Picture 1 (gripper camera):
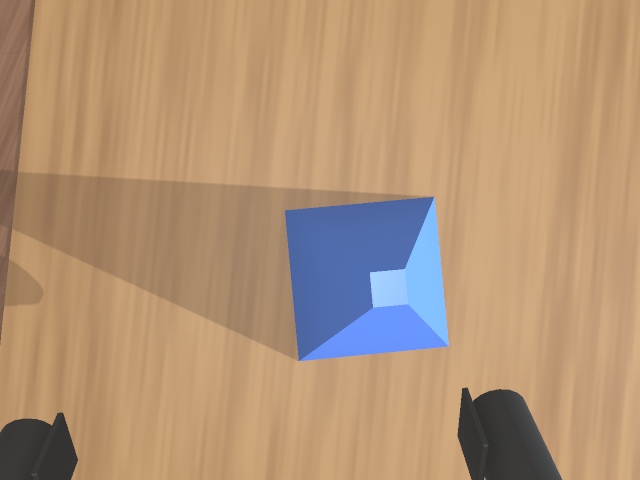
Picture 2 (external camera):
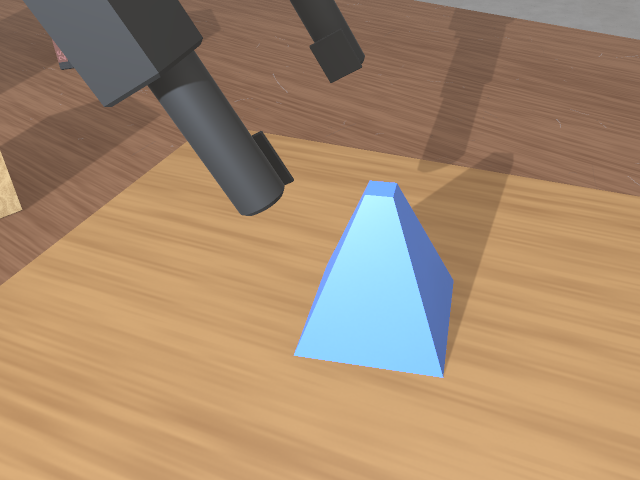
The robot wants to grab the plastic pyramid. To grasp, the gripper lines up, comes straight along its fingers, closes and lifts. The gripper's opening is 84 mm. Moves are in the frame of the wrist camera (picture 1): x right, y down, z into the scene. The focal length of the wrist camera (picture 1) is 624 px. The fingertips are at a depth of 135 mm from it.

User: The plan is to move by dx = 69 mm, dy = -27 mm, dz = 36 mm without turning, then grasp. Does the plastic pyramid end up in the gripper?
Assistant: No

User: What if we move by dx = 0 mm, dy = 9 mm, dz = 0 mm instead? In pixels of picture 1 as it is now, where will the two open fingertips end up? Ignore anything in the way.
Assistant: (72, 479) and (460, 454)

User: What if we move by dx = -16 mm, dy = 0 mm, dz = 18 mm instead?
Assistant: (33, 413) and (376, 391)

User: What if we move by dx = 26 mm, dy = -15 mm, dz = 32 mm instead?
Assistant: (216, 340) and (528, 322)
